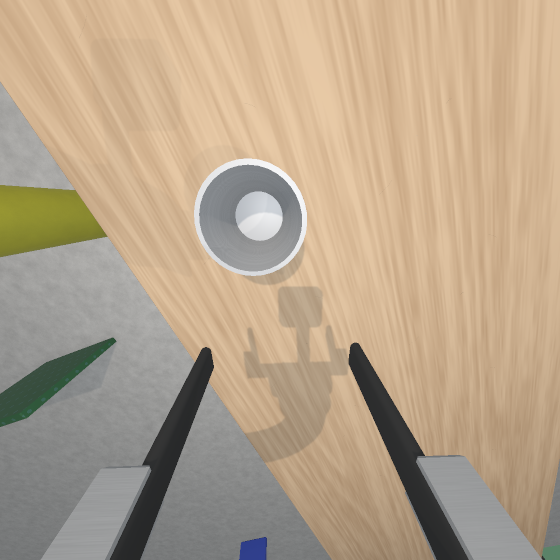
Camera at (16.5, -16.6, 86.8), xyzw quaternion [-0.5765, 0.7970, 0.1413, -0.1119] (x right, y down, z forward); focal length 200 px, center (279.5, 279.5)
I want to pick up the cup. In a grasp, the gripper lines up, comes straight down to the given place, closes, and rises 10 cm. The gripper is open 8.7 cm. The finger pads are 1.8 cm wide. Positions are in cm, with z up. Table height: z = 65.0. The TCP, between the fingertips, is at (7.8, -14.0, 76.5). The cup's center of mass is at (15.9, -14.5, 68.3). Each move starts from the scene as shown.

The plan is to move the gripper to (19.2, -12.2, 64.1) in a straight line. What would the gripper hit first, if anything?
The cup

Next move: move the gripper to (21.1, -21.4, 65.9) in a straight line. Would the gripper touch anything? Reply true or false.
true

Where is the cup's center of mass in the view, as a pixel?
(256, 219)

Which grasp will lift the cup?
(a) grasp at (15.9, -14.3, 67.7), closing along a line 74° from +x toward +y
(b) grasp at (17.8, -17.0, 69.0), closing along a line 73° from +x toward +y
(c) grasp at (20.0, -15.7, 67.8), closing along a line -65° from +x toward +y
(a)

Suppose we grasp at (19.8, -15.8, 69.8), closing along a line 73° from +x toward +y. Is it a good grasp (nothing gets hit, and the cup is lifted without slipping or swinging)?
No.

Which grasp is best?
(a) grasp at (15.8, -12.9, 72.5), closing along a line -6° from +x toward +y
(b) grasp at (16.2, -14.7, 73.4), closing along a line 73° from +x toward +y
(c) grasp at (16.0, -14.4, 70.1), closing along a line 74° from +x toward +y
(c)

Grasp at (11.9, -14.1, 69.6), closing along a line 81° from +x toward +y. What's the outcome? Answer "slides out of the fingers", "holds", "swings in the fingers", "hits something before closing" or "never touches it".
slides out of the fingers

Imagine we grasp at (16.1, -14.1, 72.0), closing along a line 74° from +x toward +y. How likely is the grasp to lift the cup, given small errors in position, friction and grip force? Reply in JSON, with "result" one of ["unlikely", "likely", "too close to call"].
{"result": "too close to call"}

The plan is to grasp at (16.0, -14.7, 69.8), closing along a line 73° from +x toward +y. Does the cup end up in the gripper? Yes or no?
Yes
